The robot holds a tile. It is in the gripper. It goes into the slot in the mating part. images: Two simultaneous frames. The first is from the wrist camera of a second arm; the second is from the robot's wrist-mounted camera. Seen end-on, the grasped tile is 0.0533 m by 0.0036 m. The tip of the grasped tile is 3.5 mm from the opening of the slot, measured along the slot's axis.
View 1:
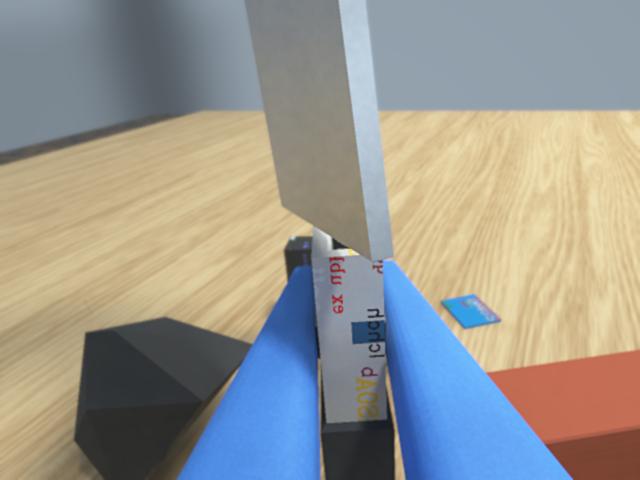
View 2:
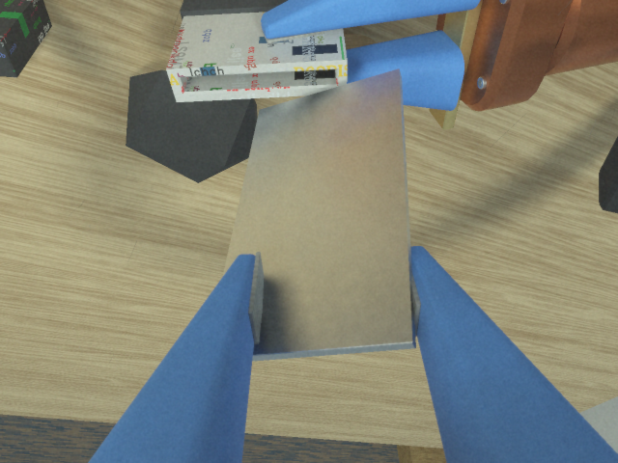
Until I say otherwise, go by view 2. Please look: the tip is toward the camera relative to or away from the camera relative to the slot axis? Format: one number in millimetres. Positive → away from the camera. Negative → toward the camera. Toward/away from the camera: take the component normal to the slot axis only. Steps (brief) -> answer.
View 2: tip at (327, 93), slot at (259, 81)
View 1: tip at (323, 225), slot at (340, 203)
Let g be the gap along the axis, d the offset away from view 2's camera, and s the offset to the right in view 2
s ≈ 24.4 mm
In view 2 it looks 0.8 mm out along the axis: 0.52 g + 0.84 d - 0.11 s = 0.8
In view 1 it looks -4.2 mm out along the axis: 0.95 g + 0.02 d - 0.31 s = -4.2
Solving: g = 3.5 mm, d = 2.0 mm
=> 2.0
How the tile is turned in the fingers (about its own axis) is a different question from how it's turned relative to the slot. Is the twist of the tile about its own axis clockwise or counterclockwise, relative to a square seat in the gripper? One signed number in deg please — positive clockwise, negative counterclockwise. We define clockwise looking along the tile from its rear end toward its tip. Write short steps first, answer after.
Across its tip, its midline runs from (261, 112) to (400, 72)
Square in the fingers, that would run from (254, 92) to (402, 95)
So it's rolled about 20° counterclockwise
=> -20
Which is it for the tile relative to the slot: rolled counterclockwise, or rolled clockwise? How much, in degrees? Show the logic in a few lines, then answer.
Across its tip, its midline runs from (261, 112) to (400, 72)
Matched to the slot, that would run from (254, 93) to (402, 94)
So it's rolled about 20° counterclockwise
=> Counterclockwise, 20°
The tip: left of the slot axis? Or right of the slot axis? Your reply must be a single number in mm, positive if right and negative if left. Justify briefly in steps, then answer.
Tip at (327, 93), slot at (259, 81)
Gap along the axis ≈ 3.5 mm
Pushed straight in, it lands at (326, 88)
Its miss has a component of 67.8 px right
Scale that way ≈ 2.77 px/mm
Offset = 67.8 / 2.77 = 24.5 mm
=> 24.5
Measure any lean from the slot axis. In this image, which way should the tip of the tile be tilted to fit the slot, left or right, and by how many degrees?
Left, 6 degrees
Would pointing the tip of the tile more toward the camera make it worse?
Yes
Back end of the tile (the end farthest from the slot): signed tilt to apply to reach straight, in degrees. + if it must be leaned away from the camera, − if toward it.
-5°
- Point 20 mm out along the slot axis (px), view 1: (335, 120)
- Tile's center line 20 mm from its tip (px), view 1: (307, 122)
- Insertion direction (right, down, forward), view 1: [0.07, 0.91, 0.40]
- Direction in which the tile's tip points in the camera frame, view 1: [0.15, 0.94, 0.30]
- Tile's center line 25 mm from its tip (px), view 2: (322, 142)
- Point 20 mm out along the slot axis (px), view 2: (255, 115)
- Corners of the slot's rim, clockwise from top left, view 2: (179, 78), (336, 70), (336, 85), (183, 92)
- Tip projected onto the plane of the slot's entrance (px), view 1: (324, 242)
